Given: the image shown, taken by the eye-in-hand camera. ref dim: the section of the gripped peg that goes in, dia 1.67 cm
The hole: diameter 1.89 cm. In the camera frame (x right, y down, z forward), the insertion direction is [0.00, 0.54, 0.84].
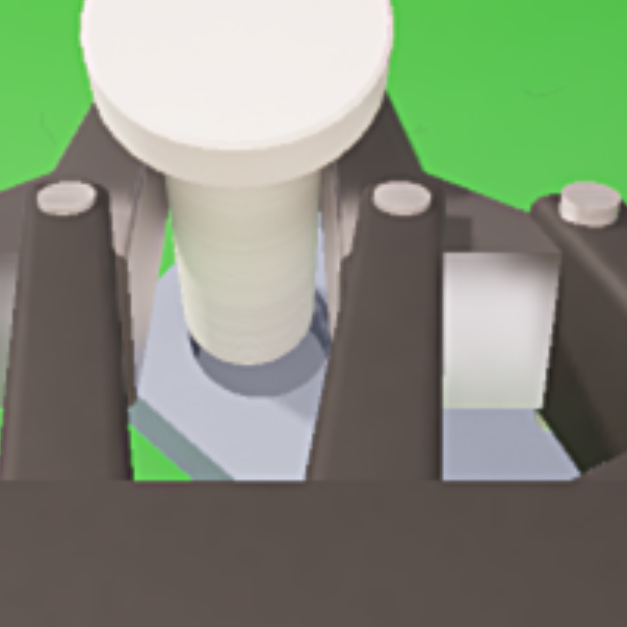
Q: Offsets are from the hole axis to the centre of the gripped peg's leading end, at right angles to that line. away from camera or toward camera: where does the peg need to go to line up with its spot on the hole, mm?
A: toward camera, 2.2 mm

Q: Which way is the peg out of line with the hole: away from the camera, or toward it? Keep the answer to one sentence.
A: It is out of line away from the camera.

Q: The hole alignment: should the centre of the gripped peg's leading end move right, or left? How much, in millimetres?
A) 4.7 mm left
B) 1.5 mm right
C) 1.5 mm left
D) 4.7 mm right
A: B

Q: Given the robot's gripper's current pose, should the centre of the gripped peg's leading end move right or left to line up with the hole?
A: right
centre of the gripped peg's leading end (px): x=248, y=304
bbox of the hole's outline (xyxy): [189, 265, 332, 398]
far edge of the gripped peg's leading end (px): x=247, y=247
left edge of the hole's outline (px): x=188, y=331
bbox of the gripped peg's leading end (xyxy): [184, 247, 313, 364]
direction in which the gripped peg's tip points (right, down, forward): [0.00, 0.54, 0.84]
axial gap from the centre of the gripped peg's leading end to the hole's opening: 3.3 mm
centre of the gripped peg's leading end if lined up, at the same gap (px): x=260, y=319
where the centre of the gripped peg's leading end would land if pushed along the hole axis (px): x=249, y=314
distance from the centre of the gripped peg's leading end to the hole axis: 2.6 mm
